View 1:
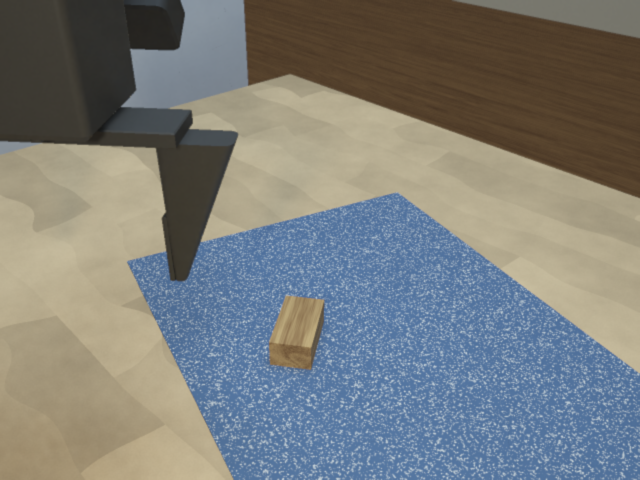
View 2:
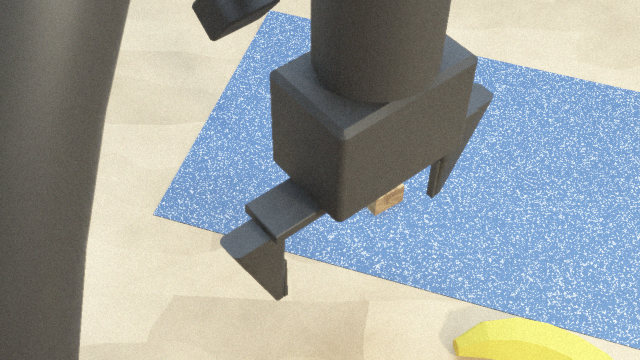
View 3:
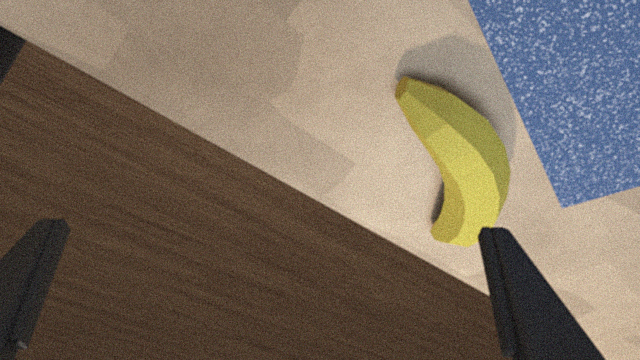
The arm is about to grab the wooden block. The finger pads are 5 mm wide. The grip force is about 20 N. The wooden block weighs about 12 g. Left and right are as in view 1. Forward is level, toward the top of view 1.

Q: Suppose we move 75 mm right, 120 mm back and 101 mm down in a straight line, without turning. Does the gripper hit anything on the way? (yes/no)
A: no
